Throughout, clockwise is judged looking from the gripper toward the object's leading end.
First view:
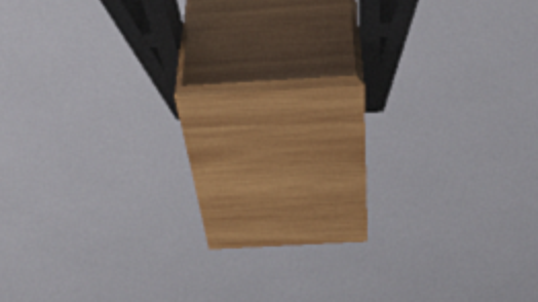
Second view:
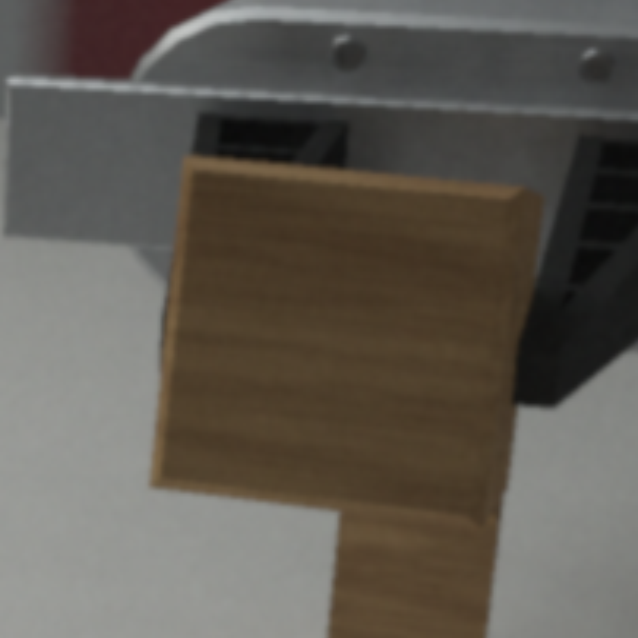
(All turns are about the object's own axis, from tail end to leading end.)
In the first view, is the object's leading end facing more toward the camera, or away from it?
away
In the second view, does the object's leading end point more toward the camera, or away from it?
toward
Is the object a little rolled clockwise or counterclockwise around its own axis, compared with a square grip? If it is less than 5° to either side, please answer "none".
none
